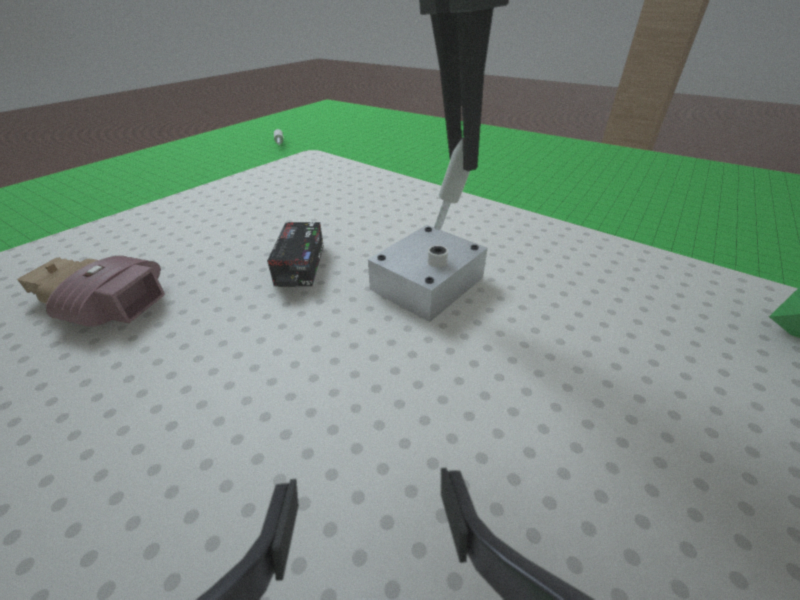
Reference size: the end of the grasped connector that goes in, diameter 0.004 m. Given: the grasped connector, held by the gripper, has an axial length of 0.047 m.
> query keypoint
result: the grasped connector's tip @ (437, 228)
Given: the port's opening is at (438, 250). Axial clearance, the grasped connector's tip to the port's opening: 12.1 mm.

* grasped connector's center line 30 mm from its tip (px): (456, 175)
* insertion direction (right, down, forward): [0.01, 0.78, 0.62]
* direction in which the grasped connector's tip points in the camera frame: [-0.25, 0.73, 0.64]
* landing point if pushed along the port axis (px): (436, 248)
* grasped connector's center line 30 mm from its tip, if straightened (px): (440, 172)

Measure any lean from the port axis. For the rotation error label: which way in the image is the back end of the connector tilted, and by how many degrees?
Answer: Right, 15°

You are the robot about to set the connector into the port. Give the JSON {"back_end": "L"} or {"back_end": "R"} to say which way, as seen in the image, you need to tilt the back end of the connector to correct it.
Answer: {"back_end": "L"}

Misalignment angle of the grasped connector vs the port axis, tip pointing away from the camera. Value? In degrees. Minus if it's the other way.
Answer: 1
